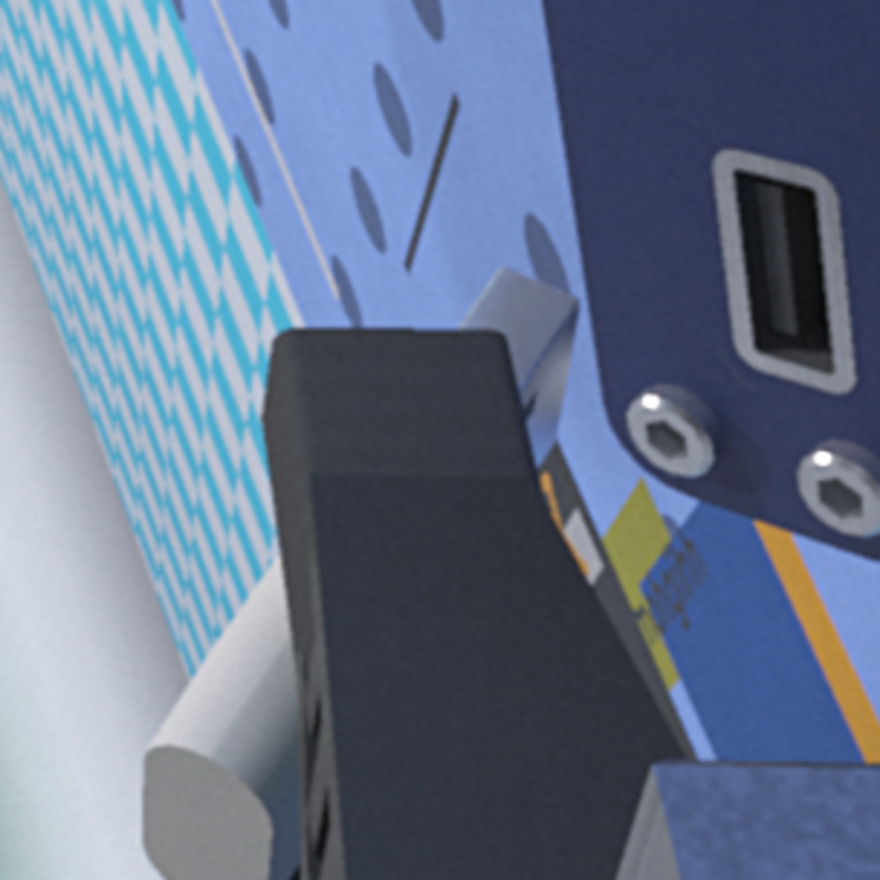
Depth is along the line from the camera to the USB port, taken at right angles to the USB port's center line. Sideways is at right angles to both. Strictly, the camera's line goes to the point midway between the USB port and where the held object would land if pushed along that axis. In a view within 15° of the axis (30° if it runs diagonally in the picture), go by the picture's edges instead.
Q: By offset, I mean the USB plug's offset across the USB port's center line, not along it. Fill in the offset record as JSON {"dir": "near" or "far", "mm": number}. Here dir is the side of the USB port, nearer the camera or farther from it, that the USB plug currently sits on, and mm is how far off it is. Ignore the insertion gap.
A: {"dir": "far", "mm": 5.8}

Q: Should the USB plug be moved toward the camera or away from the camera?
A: toward the camera

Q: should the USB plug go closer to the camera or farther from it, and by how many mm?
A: closer to the camera, 5.8 mm

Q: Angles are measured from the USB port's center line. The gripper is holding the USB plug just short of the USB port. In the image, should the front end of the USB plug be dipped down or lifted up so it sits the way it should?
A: down

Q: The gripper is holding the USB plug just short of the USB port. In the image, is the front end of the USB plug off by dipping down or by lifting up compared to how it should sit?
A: up

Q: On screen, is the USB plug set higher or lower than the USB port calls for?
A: higher

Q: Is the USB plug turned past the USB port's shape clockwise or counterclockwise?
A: clockwise

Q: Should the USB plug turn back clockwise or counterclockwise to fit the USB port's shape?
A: counterclockwise
